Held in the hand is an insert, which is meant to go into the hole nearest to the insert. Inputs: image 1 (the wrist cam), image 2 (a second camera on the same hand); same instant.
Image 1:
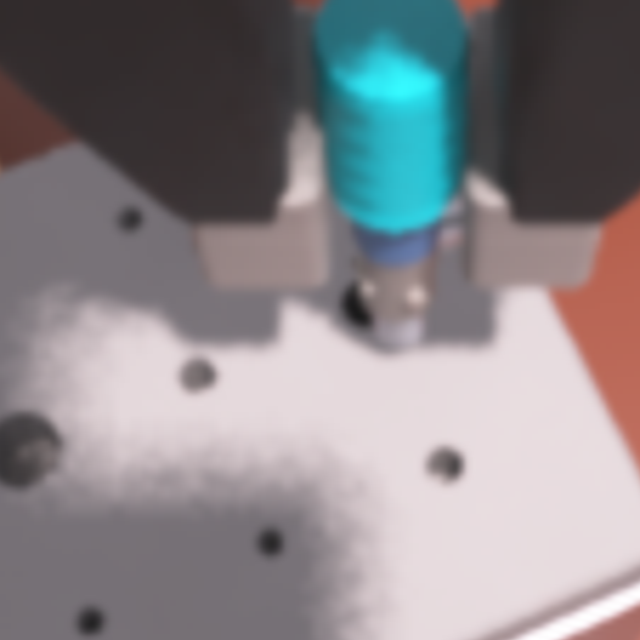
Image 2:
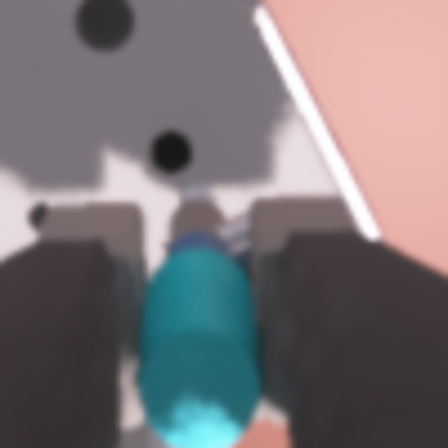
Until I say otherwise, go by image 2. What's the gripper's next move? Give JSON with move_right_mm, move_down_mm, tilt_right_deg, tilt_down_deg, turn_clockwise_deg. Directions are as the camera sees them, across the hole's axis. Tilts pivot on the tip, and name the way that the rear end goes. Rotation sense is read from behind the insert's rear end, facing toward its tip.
{"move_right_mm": -3.7, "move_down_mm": -5.1, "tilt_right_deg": 0, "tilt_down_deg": 0, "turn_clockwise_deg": 0}
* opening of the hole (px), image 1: (368,303)
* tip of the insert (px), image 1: (399,323)
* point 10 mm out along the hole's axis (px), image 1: (365,265)
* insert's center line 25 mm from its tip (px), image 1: (396,219)
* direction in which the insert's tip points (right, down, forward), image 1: [0.00, 0.31, 0.95]
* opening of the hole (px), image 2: (171,152)
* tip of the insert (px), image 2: (198,205)
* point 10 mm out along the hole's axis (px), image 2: (169,172)
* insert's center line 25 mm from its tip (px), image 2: (198,271)
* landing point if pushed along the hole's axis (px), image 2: (198,190)
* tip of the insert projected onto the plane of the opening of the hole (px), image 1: (400,349)
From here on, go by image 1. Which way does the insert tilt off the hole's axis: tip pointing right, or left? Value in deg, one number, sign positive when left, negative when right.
0
